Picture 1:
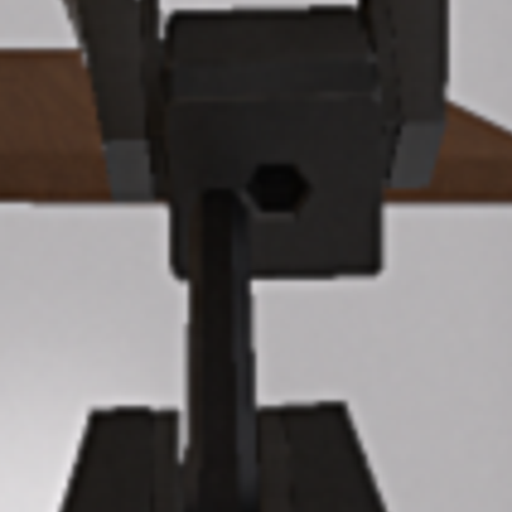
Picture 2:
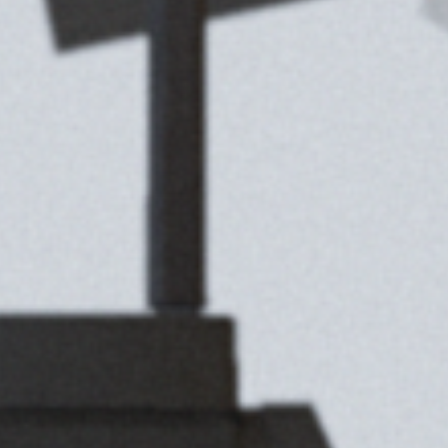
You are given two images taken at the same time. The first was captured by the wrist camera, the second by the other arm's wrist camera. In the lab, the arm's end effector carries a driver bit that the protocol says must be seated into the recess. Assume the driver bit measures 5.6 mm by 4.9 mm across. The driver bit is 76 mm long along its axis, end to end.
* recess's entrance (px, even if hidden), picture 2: [113, 340]
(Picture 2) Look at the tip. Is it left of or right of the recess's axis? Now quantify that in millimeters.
right, 6 mm
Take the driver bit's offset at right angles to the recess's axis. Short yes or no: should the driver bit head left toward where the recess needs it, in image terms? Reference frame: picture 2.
Yes
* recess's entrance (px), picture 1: [275, 190]
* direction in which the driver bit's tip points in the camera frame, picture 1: [0.04, -0.30, 0.95]
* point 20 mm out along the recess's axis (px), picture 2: [114, 122]
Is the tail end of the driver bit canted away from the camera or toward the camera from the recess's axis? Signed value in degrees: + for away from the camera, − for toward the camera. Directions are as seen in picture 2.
-2.2
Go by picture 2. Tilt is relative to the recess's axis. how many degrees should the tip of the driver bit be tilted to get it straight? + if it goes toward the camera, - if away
+2.2°
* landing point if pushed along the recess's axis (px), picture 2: [176, 342]
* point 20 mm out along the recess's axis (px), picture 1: [286, 296]
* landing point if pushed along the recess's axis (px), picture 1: [218, 197]
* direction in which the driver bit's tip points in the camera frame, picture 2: [-0.03, 0.91, -0.41]
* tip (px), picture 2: [176, 310]
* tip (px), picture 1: [218, 210]
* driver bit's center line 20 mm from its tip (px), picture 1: [220, 311]
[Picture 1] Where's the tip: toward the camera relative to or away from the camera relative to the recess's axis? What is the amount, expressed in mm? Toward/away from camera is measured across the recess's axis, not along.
0 mm
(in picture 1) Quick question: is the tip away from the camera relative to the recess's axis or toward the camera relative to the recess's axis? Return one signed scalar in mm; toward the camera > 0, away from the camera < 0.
0
